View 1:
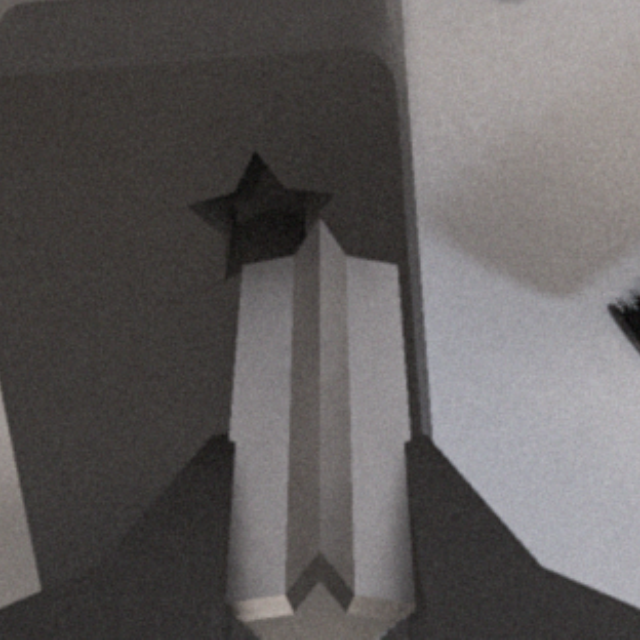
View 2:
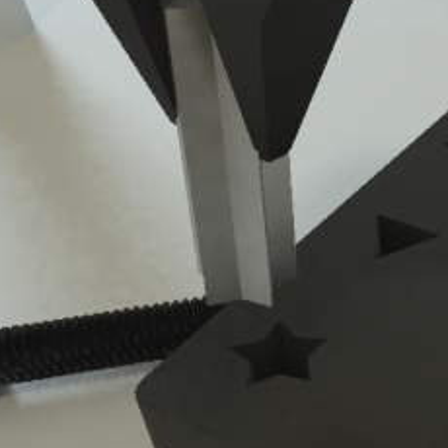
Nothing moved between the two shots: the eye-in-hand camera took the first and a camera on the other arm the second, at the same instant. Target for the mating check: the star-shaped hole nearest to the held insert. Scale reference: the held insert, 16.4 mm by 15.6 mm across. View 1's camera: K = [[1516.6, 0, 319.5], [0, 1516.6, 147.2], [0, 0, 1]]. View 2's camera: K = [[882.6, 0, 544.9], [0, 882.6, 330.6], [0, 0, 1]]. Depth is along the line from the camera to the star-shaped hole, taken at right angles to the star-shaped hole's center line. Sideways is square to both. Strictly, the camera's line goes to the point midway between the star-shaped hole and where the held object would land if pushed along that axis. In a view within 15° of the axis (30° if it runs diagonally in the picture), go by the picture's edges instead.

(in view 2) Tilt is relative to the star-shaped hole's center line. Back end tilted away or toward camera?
away
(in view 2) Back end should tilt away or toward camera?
toward
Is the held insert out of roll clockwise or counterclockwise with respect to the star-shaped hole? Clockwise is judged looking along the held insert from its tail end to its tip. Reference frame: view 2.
clockwise
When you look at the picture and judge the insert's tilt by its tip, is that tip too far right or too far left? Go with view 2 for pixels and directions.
The tip is too far left.
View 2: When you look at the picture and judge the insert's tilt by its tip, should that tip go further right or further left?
The tip should go further right.
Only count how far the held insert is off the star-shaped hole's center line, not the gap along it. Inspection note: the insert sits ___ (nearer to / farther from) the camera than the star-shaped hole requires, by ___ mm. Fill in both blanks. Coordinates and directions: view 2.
Farther from, 6 mm
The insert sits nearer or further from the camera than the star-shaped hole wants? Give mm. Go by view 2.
Further, 6 mm.
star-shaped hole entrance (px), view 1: (263, 221)
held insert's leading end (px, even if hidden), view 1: (319, 280)
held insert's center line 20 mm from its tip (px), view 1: (319, 399)
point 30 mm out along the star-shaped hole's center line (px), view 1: (250, 358)
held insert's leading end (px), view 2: (246, 287)
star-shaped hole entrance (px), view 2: (279, 354)
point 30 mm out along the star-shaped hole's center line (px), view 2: (250, 213)
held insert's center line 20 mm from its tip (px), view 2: (235, 182)
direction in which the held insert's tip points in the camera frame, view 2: [-0.11, 0.80, 0.59]
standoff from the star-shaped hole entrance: 11 mm
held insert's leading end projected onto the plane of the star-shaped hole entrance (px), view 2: (257, 334)
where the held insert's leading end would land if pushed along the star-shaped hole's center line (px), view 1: (320, 234)
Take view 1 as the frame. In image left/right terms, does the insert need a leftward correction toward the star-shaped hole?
Yes
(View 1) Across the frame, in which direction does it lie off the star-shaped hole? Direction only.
right
